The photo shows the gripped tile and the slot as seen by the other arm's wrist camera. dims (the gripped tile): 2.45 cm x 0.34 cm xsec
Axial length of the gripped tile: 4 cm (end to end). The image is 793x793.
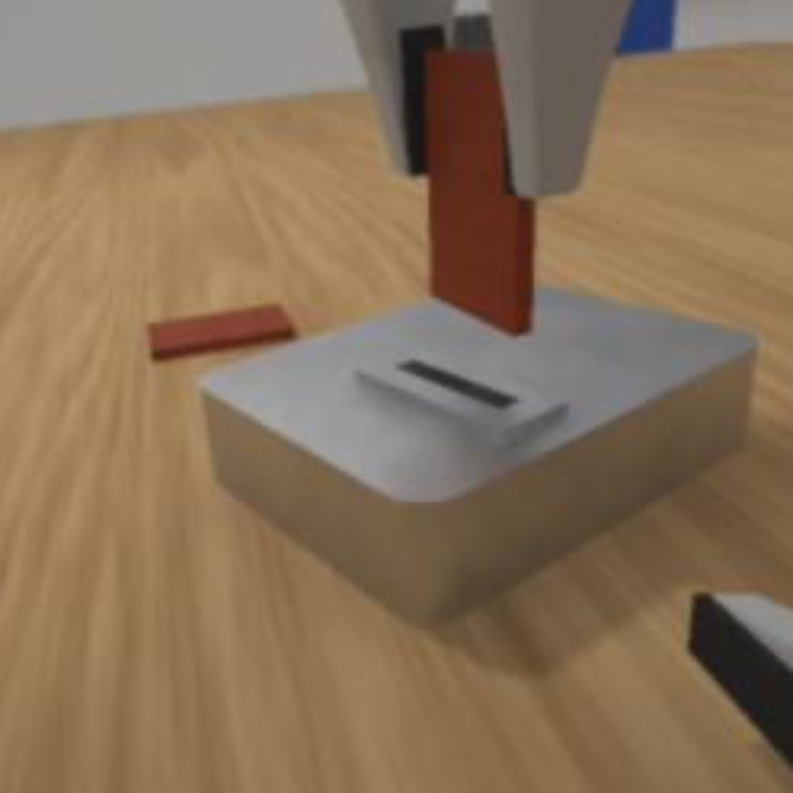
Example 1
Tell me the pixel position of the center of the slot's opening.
(454, 382)
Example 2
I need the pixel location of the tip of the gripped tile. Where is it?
(478, 313)
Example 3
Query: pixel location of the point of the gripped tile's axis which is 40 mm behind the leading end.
(477, 54)
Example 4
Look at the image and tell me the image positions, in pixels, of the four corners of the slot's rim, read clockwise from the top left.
(393, 367), (413, 359), (522, 400), (501, 409)
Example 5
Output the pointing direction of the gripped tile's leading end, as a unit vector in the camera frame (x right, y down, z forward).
[0.08, 0.90, 0.43]
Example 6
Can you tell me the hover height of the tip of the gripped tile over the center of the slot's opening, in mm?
11 mm
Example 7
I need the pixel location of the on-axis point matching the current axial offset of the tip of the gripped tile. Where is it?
(452, 322)
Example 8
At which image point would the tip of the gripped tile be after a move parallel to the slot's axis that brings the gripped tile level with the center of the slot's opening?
(479, 372)
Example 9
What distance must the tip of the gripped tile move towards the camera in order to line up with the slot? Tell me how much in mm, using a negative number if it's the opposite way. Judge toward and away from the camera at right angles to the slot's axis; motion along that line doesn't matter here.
4
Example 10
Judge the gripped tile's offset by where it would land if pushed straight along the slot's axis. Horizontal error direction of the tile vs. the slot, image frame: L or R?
R
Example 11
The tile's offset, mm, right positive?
4 mm
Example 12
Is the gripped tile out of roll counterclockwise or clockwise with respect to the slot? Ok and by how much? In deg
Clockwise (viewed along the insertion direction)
clockwise, 12°
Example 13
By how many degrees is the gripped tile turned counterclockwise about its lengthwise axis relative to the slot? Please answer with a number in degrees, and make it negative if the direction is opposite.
-12
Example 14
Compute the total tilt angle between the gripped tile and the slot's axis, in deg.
1°
